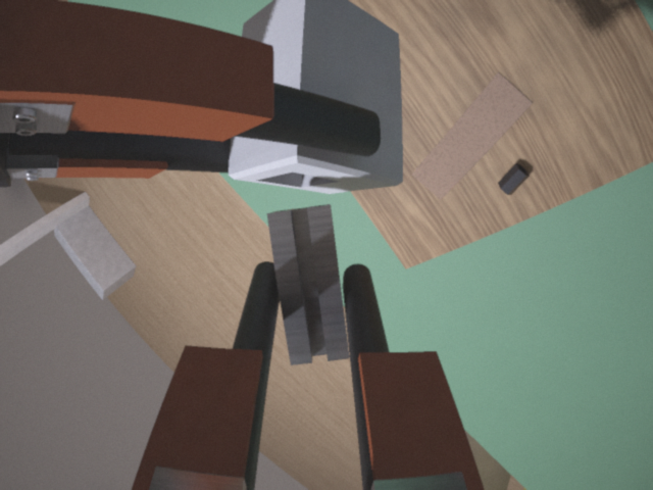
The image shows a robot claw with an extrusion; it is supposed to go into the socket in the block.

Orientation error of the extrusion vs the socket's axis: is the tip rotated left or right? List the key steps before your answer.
Tip at [300, 208]
50 mm back along its center line: [319, 347]
If it were straight, that would be at [297, 355]
The difference has a component of 22.9 px right
At about 2.84 px/mm, that's 22.9 / 2.84 = 8.1 mm
Its rear end leans asin(8.1 / 50) = 9° that way, so its tip points left
So: left
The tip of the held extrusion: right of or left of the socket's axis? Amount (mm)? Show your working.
Tip at [300, 208], socket at [297, 180]
Gap along the axis ≈ 10.1 mm
Pushed straight in, it lands at [301, 178]
Its miss has a component of 3.9 px right
Scale that way ≈ 2.91 px/mm
Offset = 3.9 / 2.91 = 1.3 mm
So: 1.3 mm right
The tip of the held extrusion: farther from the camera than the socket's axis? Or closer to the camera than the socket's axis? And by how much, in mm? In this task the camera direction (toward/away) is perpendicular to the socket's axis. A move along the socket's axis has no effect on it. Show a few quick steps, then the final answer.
Tip at [300, 208], socket at [297, 180]
Gap along the axis ≈ 10.1 mm
Pushed straight in, it lands at [301, 178]
Its miss has a component of 2.0 px closer to the camera
Scale that way ≈ 0.53 px/mm
Offset = 2.0 / 0.53 = 3.8 mm
So: 3.8 mm closer
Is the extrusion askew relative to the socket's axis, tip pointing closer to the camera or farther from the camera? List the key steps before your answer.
If it were straight, the extrusion would be seen about 84° from end-on
It's seen about 91° from end-on
Its rear end leans 91 - 84 = 7° farther from the camera, so its tip points closer to the camera
So: closer
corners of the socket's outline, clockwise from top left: [255, 180], [292, 172], [340, 181], [301, 187]
